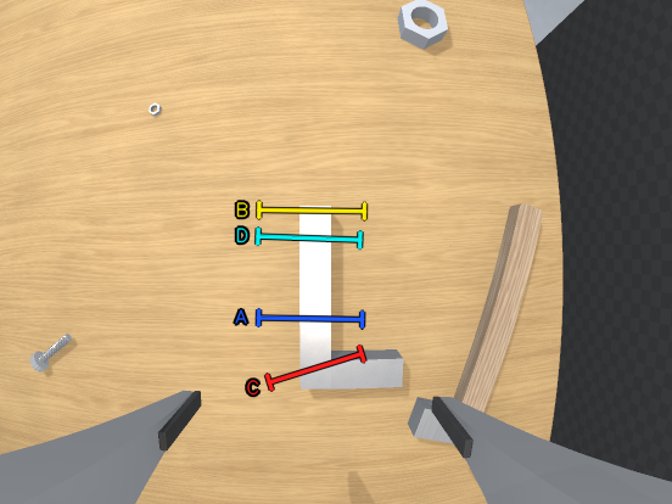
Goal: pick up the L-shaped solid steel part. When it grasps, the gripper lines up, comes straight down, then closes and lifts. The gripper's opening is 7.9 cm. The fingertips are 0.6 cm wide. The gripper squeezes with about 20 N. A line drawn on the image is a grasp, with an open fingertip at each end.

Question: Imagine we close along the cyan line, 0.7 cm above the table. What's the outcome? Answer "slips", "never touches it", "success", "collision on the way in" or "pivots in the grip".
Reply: pivots in the grip
